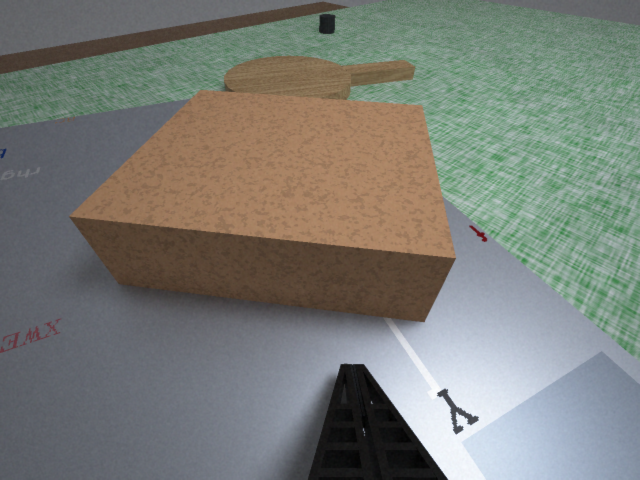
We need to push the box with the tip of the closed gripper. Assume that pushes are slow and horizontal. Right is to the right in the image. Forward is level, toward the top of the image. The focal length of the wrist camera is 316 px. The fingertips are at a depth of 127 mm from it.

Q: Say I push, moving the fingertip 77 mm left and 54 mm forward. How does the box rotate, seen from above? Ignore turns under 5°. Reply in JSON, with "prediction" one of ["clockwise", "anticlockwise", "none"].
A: {"prediction": "clockwise"}

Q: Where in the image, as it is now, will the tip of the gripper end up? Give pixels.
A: [195, 264]

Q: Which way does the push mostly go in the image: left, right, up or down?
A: left

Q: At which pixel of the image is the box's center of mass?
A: [290, 183]

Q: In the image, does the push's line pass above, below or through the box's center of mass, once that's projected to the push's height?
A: Below it
